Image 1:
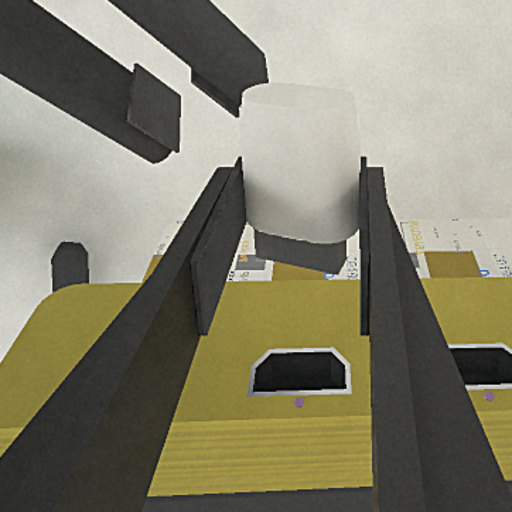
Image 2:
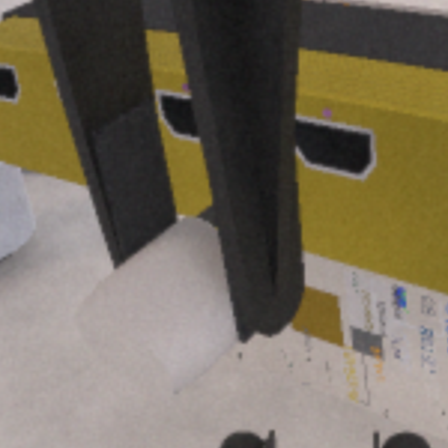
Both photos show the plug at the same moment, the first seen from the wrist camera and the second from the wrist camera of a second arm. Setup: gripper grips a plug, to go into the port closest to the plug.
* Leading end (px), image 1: [304, 254]
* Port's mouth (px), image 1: [300, 370]
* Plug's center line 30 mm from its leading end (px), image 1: [299, 127]
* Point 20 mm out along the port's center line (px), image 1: [300, 299]
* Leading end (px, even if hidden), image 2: [256, 238]
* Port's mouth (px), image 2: [331, 147]
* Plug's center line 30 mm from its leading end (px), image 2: [149, 329]
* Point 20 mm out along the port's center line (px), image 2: [267, 189]
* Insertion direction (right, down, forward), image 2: [0.56, -0.51, 0.65]
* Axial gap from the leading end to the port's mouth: 24.3 mm
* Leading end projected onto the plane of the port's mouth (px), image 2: [334, 184]
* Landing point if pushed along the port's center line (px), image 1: [304, 338]

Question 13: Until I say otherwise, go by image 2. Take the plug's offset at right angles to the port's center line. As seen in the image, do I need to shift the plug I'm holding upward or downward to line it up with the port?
upward

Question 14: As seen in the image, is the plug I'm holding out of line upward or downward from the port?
downward

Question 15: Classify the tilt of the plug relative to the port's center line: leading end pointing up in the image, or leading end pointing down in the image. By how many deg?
Up, 4 deg

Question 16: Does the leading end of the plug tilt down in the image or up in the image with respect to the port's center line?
Up

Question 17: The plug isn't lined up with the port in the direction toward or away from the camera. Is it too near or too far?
Too far

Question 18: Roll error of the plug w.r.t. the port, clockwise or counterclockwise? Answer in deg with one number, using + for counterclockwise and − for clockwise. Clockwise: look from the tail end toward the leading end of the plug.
-21

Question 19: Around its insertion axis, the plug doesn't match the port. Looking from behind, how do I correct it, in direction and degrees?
Counter-clockwise by 21°

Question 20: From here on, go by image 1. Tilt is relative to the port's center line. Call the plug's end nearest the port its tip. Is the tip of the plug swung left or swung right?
It's swung right.

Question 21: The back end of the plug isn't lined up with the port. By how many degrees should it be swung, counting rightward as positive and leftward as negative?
+2°
